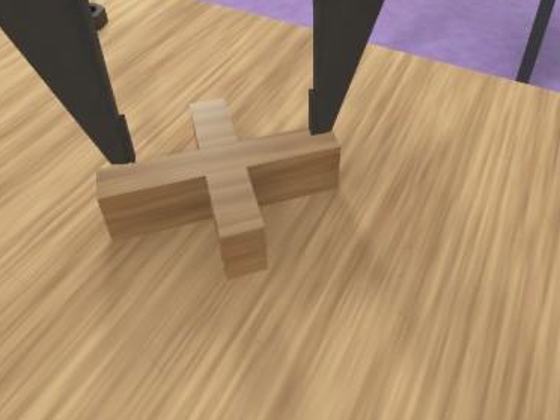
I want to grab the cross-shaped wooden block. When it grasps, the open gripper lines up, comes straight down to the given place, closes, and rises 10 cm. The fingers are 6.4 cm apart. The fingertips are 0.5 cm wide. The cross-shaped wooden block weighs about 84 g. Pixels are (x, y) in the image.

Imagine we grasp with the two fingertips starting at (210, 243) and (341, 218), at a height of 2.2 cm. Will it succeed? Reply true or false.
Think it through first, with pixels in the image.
Way in: clear.
The fingers overlap it by 1.1 cm from their tips.
Width at the pads: 2.1 cm
Once gripped, the pads press on it about 5° from head-on.
Weight: about 84 g
Center of mass: (225, 179), 4.5 cm horizontally from the middle of where it's gripped
The pads can hold that.
Answer: true
